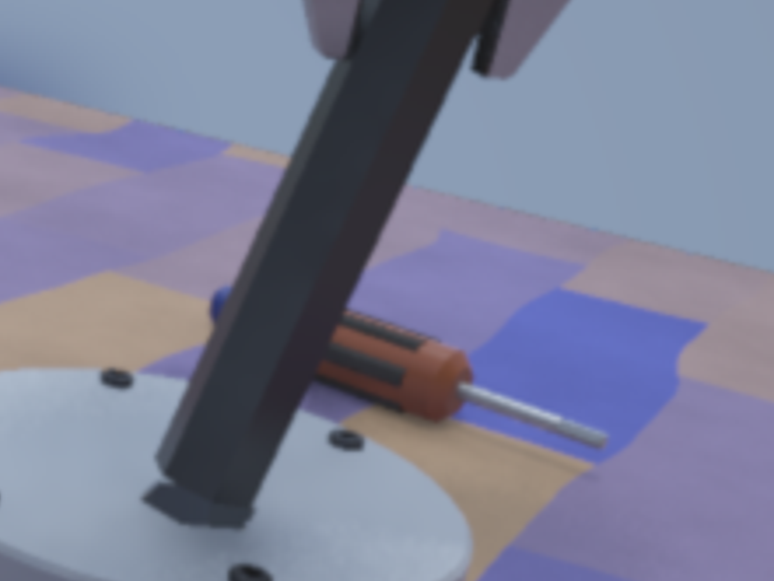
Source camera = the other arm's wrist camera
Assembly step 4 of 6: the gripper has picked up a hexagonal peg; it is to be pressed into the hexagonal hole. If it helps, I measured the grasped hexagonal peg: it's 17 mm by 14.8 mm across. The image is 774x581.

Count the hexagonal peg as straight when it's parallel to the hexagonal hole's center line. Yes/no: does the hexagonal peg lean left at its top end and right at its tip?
no
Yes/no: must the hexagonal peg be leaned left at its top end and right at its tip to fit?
yes
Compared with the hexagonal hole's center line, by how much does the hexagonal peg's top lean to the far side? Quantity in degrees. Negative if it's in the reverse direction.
7
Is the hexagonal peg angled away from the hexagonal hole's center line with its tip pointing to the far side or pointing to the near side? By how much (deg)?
Near side, 7 deg
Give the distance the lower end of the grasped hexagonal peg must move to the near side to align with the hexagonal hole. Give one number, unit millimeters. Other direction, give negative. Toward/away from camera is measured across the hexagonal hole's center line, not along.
1.1
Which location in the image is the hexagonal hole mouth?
(198, 504)
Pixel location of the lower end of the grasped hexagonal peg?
(202, 483)
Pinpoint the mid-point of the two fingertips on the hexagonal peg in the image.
(410, 66)
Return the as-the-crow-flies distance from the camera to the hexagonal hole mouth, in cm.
28.5 cm
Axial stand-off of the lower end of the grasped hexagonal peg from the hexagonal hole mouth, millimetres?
3.1 mm
